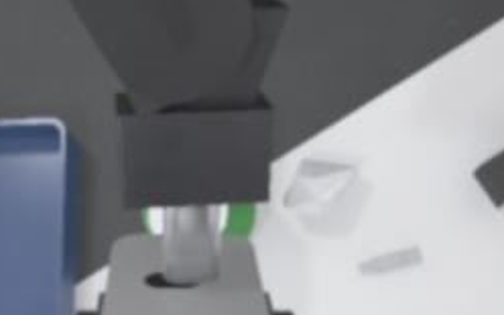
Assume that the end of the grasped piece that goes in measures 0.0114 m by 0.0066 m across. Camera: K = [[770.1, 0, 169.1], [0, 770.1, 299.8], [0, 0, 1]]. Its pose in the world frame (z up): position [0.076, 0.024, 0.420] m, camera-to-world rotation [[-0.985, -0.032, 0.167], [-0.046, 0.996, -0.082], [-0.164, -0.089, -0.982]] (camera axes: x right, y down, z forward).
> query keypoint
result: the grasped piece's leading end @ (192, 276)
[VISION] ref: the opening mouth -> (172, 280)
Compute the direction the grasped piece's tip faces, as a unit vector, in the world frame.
[0.03, 0.83, -0.56]
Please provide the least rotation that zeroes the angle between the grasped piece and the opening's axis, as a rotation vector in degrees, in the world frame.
[0, -1, -1]
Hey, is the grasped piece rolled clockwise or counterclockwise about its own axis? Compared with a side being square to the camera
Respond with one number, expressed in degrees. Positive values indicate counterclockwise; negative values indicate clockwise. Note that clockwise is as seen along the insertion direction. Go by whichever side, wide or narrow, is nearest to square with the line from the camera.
6.4
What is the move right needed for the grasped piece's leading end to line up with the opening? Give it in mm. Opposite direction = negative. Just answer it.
-3.9
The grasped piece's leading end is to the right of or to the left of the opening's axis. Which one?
Right
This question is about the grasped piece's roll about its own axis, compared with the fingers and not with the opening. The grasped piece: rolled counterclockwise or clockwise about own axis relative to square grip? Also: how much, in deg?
0.0°
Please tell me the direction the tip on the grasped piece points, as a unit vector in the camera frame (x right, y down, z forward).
[0.02, 0.87, 0.49]
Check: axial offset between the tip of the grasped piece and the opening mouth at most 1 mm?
Yes
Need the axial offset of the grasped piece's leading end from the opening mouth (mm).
0.3 mm
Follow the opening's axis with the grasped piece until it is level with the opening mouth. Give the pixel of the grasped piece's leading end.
(192, 277)
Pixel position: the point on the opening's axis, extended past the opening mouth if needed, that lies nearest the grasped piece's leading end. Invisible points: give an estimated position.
(172, 279)
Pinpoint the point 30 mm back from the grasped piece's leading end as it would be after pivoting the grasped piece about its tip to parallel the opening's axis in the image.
(194, 130)
